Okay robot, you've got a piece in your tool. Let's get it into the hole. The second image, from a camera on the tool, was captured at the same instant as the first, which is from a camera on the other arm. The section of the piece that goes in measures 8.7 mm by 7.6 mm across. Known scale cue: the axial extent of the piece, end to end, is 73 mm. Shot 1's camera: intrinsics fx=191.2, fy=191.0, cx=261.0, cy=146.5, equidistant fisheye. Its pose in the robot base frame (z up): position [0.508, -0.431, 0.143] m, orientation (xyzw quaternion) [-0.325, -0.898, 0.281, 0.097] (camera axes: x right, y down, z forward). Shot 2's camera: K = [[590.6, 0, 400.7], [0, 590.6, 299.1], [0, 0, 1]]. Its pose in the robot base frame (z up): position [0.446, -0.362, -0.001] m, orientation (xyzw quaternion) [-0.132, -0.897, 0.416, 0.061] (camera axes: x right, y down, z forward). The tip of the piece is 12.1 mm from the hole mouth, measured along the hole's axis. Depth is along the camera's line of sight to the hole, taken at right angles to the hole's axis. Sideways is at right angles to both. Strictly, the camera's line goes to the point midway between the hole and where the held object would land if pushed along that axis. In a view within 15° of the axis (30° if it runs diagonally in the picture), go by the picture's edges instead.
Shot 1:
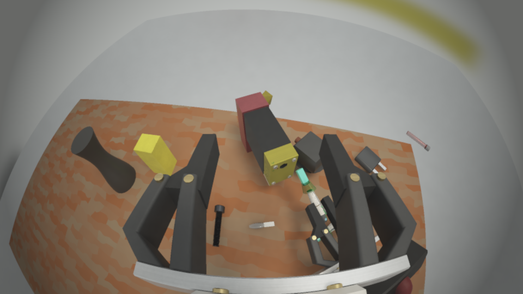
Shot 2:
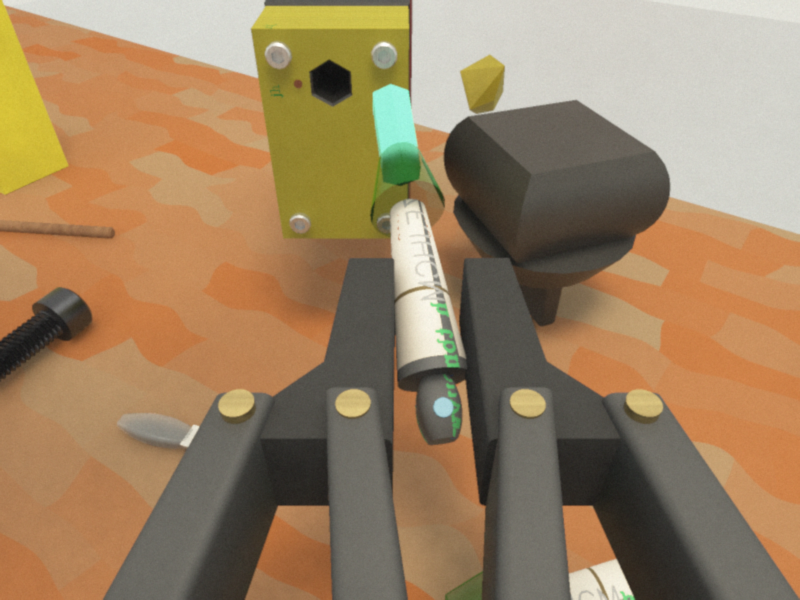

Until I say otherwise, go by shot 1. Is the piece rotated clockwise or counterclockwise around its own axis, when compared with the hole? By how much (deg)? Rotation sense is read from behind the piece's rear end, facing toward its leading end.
Clockwise, 1 degree
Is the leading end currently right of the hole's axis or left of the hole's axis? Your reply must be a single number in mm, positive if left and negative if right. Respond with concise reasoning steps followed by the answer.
Leading end at [299, 169], hole at [283, 166]
Gap along the axis ≈ 12.1 mm
Pushed straight in, it lands at [294, 161]
Its miss has a component of 11.6 px right
Scale that way ≈ 0.86 px/mm
Offset = 11.6 / 0.86 = 13.5 mm
=> -13.5
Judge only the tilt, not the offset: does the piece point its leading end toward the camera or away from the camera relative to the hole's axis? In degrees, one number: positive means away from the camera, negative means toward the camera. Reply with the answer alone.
-30
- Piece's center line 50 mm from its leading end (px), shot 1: [317, 206]
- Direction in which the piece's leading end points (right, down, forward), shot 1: [-0.46, -0.89, 0.04]
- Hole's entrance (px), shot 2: [331, 83]
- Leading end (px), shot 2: [389, 97]
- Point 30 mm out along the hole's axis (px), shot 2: [316, 140]
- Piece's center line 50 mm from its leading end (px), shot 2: [423, 314]
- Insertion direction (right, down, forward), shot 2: [0.00, -0.65, 0.76]
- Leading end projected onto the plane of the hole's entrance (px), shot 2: [390, 77]
